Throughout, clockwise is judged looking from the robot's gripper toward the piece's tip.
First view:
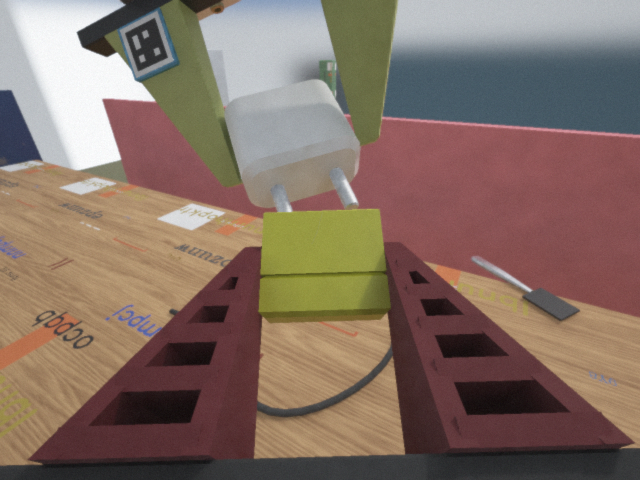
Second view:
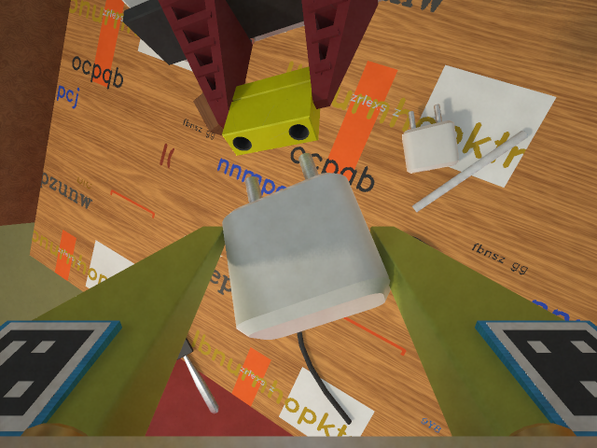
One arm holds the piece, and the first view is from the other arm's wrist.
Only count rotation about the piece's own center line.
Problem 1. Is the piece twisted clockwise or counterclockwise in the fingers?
counterclockwise
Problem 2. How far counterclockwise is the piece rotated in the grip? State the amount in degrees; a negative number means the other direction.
18
